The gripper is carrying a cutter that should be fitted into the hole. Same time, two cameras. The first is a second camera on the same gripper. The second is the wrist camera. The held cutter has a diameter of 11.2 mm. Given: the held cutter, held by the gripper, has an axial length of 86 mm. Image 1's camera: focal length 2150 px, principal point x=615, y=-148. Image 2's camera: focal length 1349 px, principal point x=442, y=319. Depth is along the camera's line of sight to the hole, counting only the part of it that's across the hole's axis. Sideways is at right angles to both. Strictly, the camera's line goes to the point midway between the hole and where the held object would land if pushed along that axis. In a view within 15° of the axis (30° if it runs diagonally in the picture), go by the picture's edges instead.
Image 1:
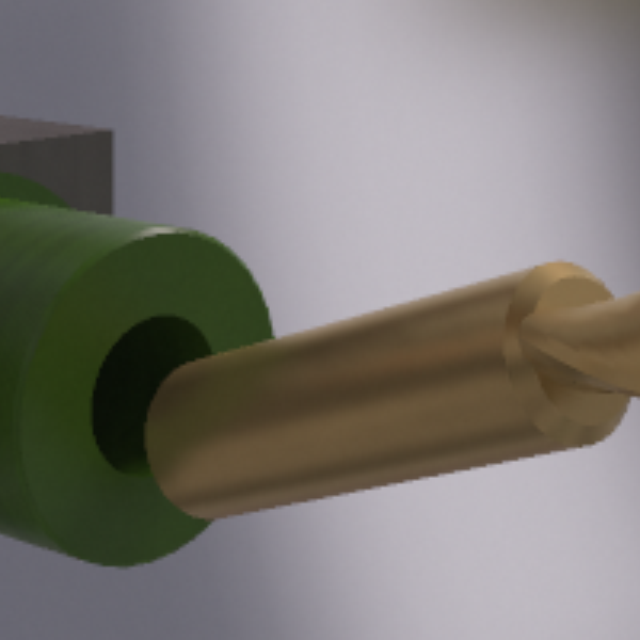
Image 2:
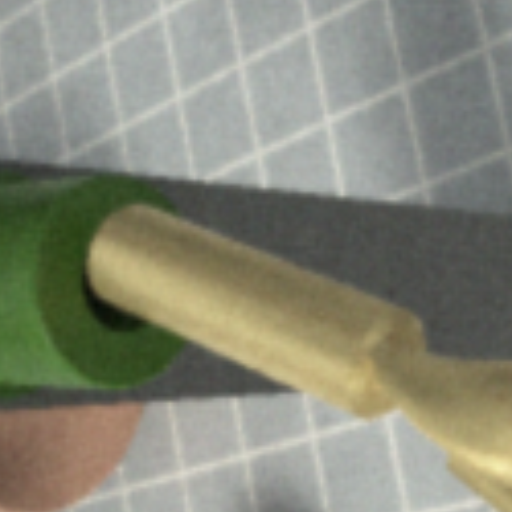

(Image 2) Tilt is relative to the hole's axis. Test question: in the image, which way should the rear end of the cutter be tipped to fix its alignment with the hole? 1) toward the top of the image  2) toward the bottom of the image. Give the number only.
1
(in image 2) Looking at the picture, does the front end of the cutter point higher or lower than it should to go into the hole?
higher
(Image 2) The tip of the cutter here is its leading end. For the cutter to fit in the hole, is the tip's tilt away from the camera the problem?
No
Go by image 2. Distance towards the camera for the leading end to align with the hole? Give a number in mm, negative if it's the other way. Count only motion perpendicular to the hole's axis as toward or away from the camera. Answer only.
-2
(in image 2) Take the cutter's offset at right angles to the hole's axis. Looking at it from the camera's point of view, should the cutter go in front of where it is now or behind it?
behind
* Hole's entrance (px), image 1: x=155, y=395
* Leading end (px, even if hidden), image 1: x=202, y=440
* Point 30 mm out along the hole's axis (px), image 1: x=465, y=470
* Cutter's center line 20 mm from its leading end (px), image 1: x=382, y=397
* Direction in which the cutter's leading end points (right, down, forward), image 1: [-0.71, 0.31, 0.63]
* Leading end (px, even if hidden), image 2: x=122, y=251
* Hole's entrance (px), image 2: x=123, y=281
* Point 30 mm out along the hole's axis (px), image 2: x=323, y=276
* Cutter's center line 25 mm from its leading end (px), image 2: x=288, y=323
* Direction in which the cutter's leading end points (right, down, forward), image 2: [-0.79, -0.31, 0.53]
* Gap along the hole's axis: 3 mm
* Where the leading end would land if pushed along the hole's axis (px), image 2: x=107, y=252
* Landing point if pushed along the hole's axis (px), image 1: x=178, y=434
